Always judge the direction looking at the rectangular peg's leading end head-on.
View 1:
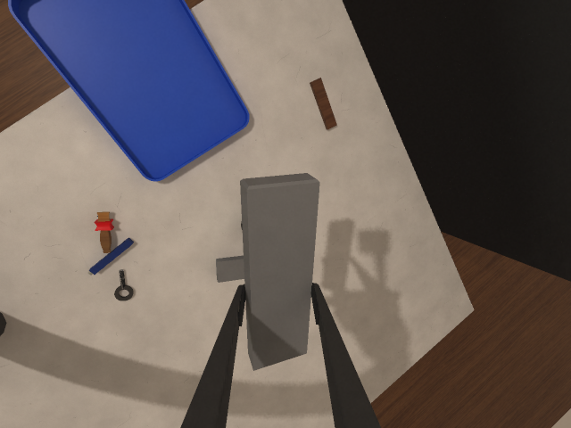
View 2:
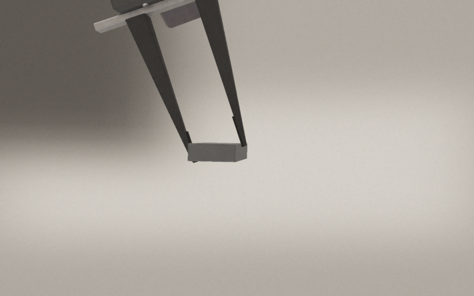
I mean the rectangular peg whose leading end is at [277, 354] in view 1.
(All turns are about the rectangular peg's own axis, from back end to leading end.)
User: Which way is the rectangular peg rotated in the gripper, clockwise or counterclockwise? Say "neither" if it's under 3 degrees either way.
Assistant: Clockwise

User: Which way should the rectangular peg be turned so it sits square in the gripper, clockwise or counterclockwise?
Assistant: Counterclockwise
